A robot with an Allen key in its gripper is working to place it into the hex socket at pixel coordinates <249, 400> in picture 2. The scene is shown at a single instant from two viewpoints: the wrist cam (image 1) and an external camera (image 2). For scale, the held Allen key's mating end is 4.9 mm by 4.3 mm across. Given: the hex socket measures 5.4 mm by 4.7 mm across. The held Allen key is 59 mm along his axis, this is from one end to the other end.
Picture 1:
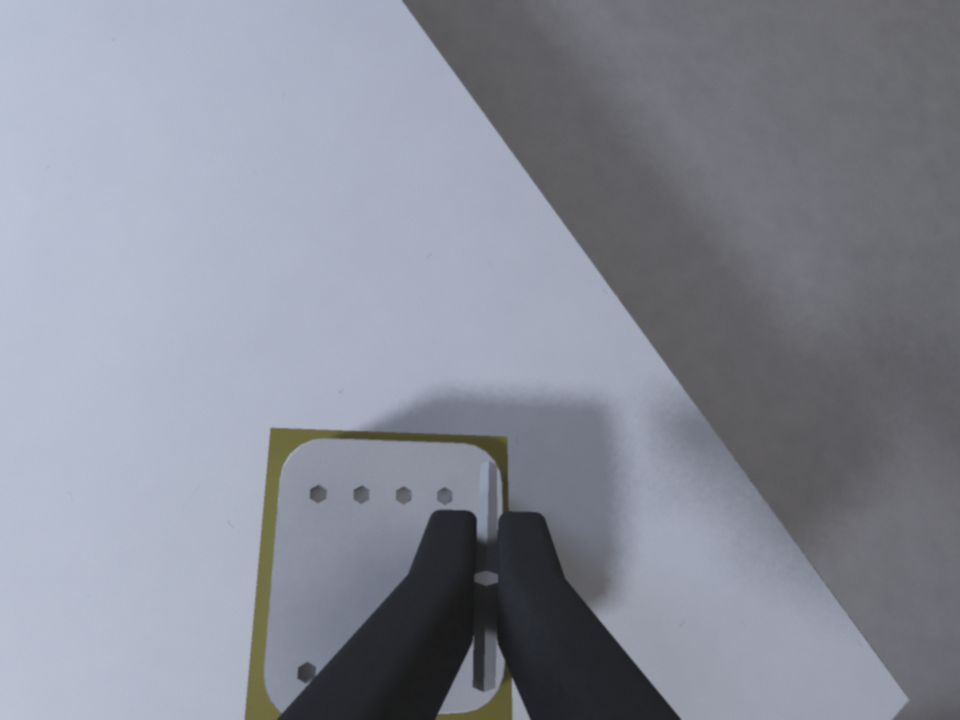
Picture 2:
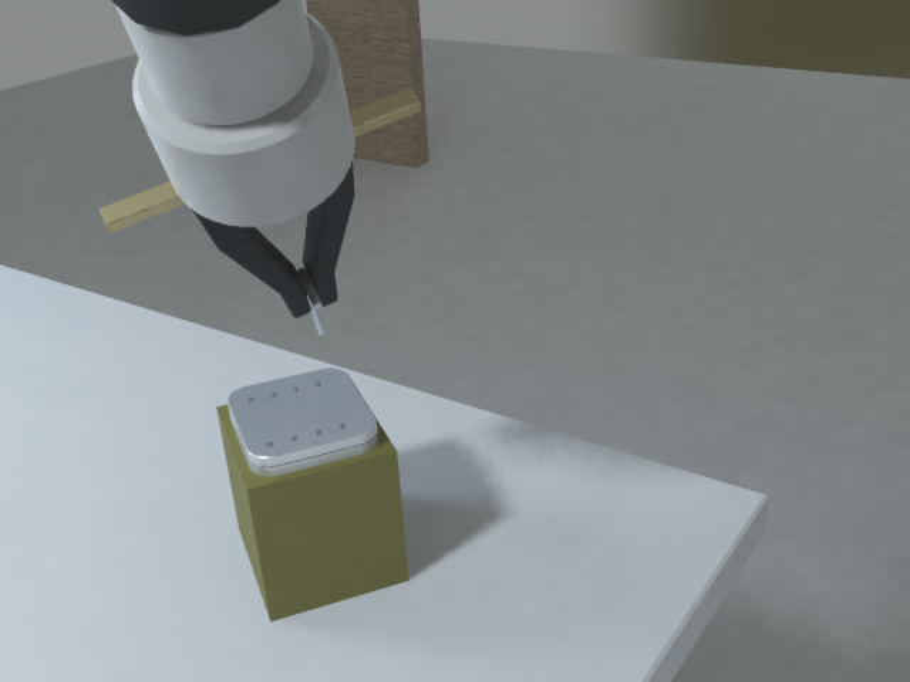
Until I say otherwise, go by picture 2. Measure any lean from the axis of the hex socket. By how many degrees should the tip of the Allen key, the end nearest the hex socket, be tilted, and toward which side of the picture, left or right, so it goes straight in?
7° to the left
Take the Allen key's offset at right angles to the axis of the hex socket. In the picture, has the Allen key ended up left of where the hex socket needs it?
No
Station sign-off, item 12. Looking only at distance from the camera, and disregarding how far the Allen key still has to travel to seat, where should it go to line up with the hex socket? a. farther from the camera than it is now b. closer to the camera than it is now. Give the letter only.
b
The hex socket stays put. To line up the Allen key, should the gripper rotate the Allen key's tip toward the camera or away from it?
Rotate the tip 33° toward the camera.
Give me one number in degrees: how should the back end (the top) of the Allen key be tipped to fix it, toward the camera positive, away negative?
-33°
